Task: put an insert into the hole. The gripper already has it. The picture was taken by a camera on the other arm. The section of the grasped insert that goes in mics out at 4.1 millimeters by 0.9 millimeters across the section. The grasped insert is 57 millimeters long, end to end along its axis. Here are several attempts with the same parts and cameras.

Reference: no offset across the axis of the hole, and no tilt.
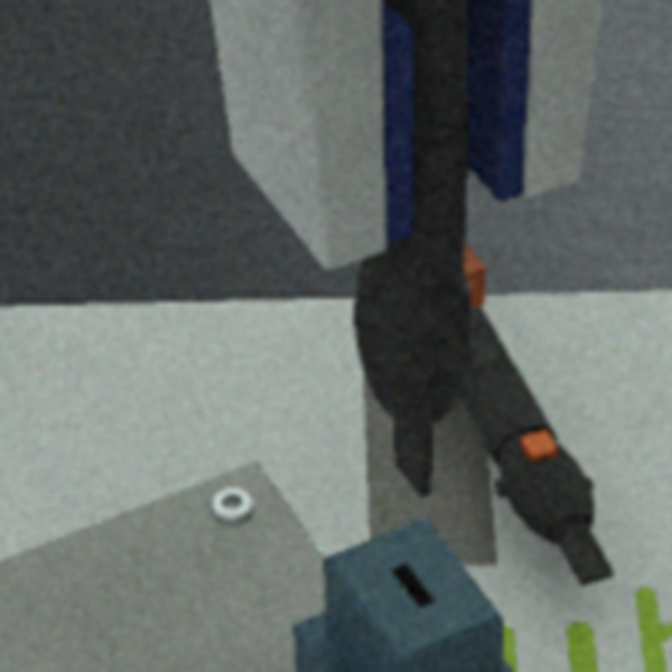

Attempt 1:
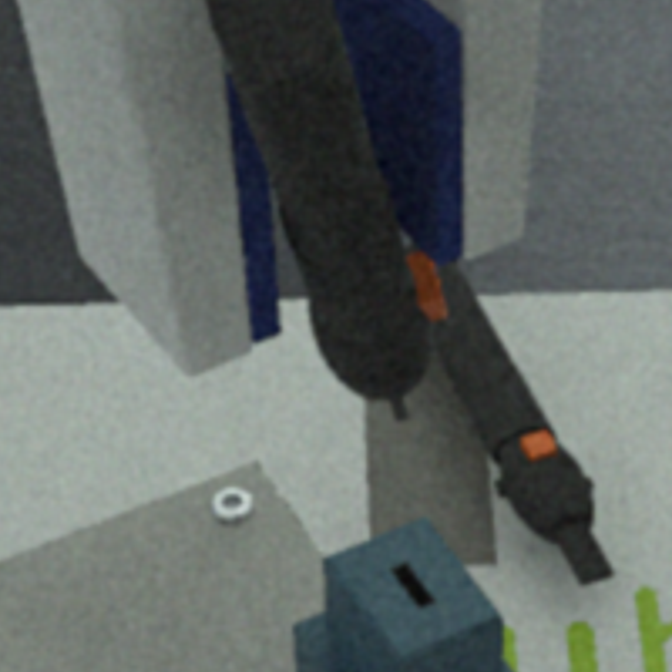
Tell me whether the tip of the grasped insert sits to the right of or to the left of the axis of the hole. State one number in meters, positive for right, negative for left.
-0.0012

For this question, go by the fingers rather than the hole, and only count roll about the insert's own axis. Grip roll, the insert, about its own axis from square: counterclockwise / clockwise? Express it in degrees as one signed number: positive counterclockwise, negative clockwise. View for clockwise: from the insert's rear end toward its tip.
-15

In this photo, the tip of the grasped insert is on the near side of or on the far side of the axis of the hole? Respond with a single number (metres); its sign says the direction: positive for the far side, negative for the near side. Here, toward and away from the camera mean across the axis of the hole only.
-0.0004
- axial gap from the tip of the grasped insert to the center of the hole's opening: 0.0206 m

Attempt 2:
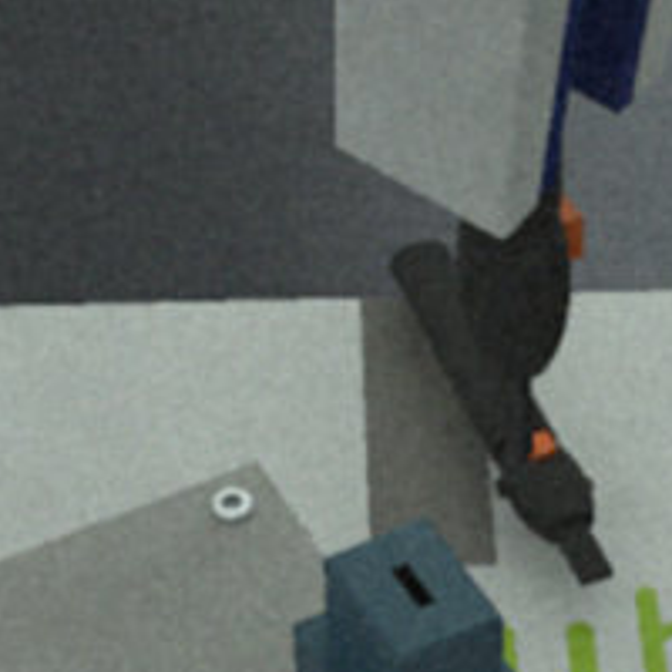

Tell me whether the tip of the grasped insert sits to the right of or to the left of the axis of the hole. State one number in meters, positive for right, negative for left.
0.0075

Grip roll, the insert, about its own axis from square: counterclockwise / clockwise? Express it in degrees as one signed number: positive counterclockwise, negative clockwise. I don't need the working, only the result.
-31

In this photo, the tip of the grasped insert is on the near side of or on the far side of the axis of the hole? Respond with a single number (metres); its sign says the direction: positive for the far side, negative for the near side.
0.0038
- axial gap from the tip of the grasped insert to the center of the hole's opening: 0.0119 m

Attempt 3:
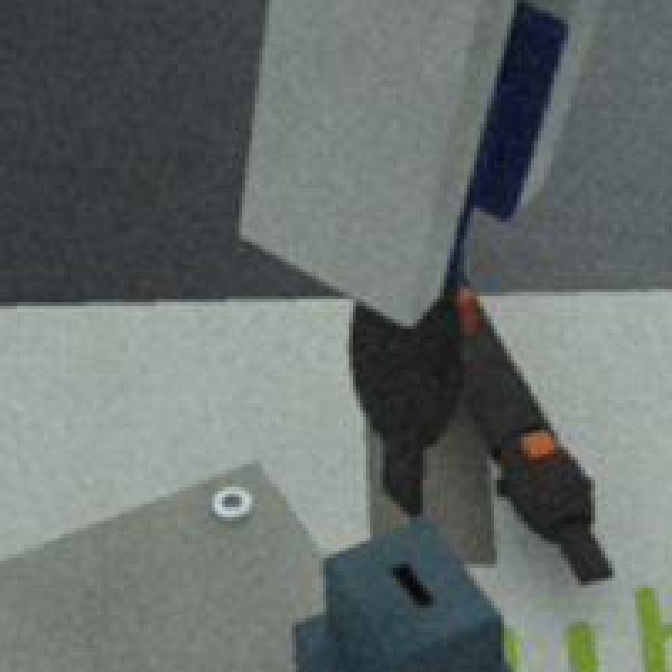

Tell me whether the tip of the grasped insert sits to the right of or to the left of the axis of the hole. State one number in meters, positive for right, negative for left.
-0.0008

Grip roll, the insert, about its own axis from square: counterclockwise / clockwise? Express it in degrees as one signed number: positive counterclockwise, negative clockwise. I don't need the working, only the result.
-25

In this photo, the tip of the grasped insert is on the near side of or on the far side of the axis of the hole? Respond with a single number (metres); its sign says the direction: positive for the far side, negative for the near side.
0.0036
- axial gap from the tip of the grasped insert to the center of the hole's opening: 0.0054 m

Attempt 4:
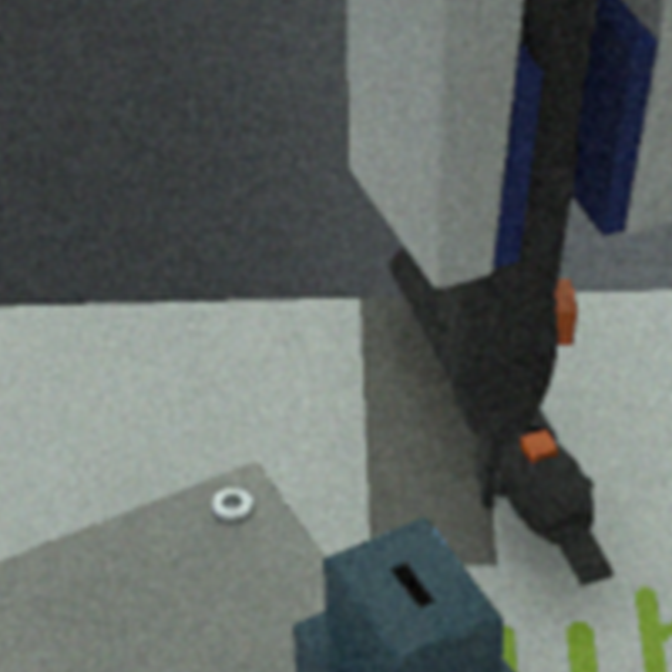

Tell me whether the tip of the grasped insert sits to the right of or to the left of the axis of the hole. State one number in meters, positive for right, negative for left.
0.0053

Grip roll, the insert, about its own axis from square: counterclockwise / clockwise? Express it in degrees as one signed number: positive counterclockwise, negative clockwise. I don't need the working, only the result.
-19

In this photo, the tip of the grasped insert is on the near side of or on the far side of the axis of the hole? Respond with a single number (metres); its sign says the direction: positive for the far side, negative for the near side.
0.0048
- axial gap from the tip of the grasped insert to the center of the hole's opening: 0.0057 m

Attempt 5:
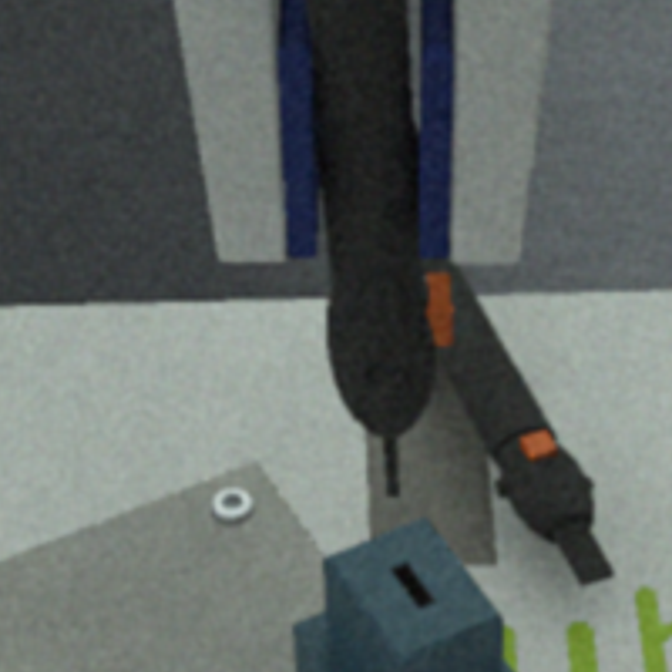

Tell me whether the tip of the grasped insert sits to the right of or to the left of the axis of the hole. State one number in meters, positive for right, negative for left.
-0.0014

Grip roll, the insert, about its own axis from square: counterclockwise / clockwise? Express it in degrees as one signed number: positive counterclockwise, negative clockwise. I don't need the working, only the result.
1

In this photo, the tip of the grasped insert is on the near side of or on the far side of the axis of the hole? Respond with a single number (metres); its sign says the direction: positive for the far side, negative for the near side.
0.0002
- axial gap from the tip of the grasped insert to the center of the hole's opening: 0.0119 m

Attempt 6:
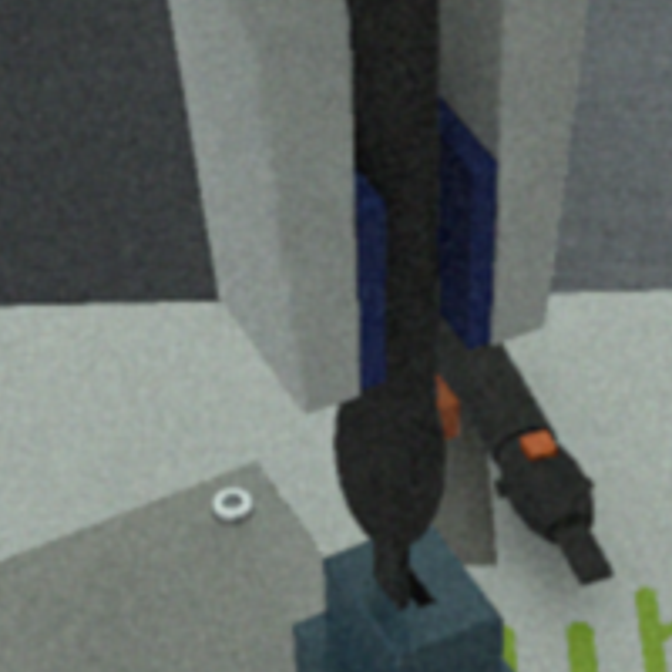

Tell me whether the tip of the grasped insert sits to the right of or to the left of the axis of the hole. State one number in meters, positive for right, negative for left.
-0.0017

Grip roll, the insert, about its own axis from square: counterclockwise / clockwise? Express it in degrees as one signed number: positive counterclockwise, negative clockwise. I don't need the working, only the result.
0

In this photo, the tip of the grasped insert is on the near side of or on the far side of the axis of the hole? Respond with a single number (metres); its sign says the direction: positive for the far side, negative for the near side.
-0.0009
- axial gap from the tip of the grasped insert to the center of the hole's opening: 0.0002 m

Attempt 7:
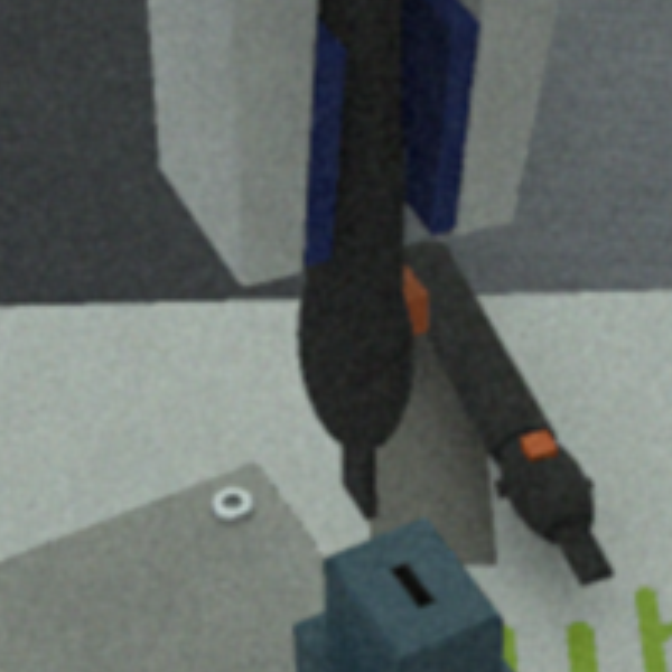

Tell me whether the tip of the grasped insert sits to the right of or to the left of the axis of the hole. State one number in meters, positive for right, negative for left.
-0.0039

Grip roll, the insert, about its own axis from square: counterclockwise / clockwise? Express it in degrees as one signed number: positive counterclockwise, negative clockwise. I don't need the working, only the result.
0

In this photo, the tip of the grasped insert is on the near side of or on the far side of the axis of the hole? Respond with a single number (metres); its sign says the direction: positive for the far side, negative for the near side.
-0.0009
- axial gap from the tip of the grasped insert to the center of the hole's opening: 0.0103 m
